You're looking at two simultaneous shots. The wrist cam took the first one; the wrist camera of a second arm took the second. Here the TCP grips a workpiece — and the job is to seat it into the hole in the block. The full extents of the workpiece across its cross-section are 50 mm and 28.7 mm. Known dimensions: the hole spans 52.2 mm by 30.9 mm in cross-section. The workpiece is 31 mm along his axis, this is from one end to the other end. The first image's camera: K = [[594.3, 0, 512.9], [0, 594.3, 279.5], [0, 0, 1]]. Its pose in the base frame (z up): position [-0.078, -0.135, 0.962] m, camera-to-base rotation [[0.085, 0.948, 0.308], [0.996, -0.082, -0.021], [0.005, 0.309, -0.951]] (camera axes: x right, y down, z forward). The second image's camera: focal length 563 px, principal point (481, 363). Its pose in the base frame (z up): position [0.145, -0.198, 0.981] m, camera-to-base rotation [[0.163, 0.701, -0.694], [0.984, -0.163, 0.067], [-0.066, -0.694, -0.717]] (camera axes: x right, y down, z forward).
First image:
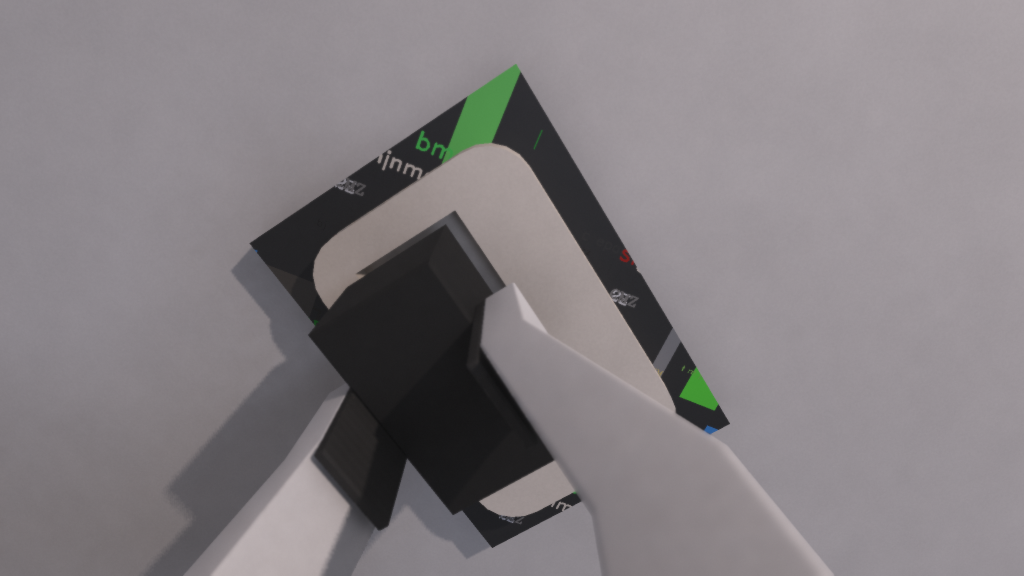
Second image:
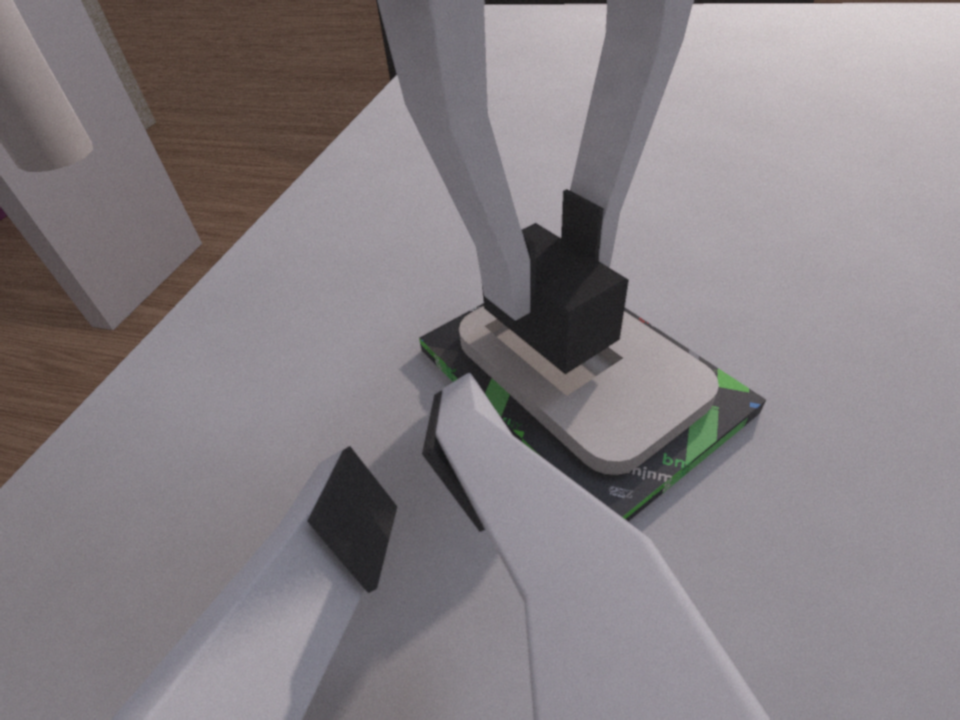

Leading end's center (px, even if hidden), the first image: (455, 336)
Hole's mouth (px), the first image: (462, 323)
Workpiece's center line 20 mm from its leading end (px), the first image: (447, 373)
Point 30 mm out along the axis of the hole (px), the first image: (451, 376)
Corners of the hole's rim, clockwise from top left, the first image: (355, 274), (455, 210), (563, 370), (468, 424)
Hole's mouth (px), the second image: (551, 341)
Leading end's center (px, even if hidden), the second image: (549, 324)
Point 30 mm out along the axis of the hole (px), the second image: (552, 284)
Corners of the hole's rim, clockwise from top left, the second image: (484, 326), (538, 295), (623, 358), (566, 395)
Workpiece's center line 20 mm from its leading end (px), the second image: (550, 285)
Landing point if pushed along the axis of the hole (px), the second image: (548, 341)
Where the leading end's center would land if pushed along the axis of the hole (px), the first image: (458, 322)
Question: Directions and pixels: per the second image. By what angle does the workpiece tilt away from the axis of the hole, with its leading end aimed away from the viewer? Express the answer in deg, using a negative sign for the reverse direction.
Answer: 0
